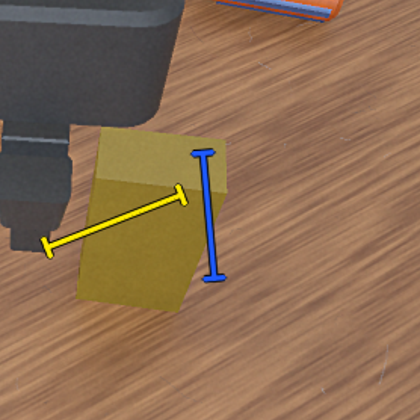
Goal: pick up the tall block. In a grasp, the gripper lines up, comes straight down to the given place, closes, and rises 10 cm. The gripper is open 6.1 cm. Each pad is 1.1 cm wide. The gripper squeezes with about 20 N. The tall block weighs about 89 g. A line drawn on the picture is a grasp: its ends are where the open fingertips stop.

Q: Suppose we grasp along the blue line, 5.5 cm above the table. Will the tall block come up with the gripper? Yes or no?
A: Yes
